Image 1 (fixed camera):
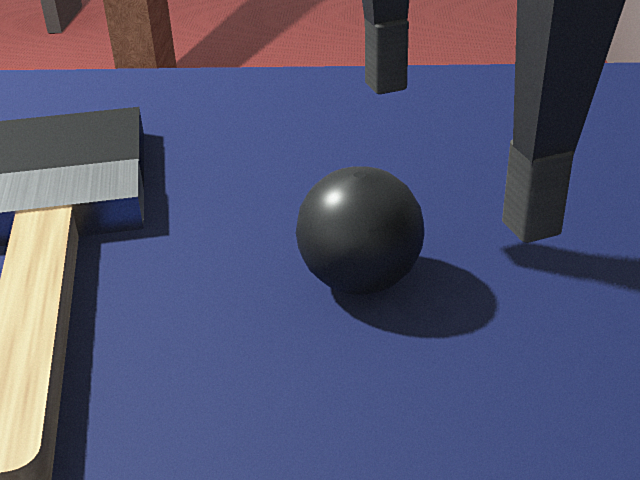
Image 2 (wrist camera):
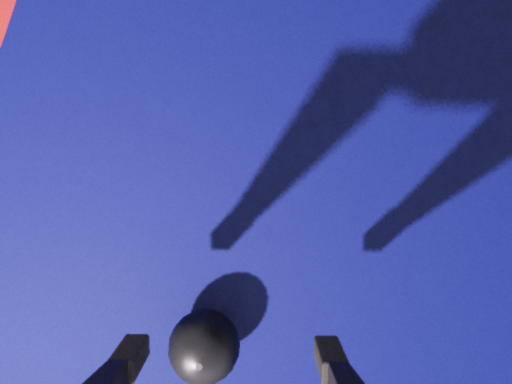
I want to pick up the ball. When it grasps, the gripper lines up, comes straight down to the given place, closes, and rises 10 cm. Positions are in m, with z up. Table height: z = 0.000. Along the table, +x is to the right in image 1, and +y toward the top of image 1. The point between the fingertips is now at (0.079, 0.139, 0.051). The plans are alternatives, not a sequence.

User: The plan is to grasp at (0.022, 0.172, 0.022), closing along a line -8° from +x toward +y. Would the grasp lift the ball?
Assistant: No.

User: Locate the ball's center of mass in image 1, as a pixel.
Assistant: (360, 230)

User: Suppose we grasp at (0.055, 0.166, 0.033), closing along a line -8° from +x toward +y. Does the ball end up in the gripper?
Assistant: No

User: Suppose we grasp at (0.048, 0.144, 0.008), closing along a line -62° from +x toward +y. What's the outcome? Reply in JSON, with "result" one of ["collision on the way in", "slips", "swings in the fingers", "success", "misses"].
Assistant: {"result": "success"}

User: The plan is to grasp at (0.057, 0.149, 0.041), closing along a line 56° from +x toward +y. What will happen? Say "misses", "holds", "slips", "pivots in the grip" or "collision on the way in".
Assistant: misses

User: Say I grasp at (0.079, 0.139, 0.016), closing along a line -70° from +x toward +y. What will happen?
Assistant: A finger catches its edge, and pushes it aside.

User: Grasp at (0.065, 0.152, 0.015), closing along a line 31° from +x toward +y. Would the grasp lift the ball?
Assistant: Yes

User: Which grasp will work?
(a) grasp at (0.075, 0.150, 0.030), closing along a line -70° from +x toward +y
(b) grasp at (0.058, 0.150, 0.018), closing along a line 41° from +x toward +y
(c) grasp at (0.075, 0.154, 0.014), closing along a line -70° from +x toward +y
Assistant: (b)
